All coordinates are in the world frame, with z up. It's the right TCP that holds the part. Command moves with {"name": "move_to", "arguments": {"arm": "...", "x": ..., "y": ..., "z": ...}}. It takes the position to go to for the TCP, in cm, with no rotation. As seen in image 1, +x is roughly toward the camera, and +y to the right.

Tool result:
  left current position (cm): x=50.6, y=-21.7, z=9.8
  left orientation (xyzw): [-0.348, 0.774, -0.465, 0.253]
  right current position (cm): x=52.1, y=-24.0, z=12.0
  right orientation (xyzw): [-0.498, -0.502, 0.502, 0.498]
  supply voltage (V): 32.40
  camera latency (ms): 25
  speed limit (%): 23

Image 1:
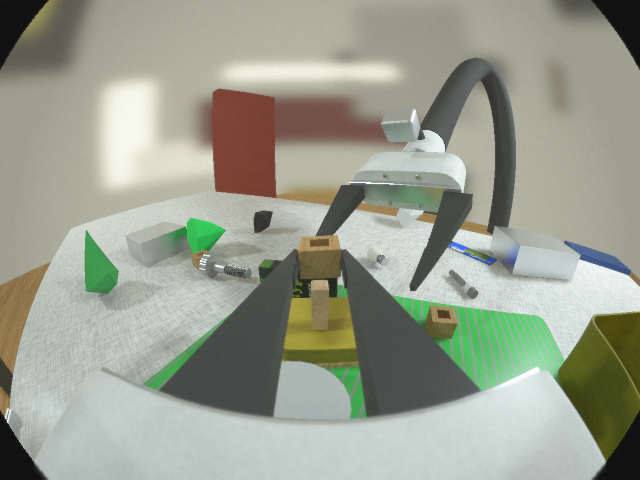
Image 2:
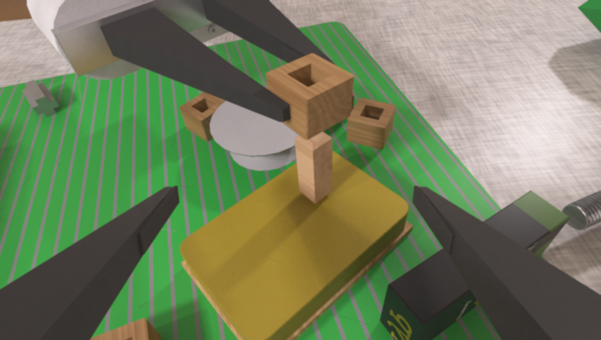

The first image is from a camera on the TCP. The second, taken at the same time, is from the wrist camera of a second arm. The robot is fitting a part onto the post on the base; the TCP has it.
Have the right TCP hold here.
{"name": "move_to", "arguments": {"arm": "right", "x": 52.1, "y": -24.0, "z": 12.0}}
